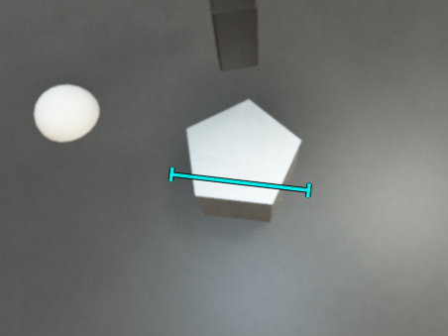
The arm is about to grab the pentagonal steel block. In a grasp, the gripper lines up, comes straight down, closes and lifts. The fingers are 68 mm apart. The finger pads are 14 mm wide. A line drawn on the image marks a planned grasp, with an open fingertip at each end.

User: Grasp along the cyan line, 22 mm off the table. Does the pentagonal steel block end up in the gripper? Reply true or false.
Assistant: true
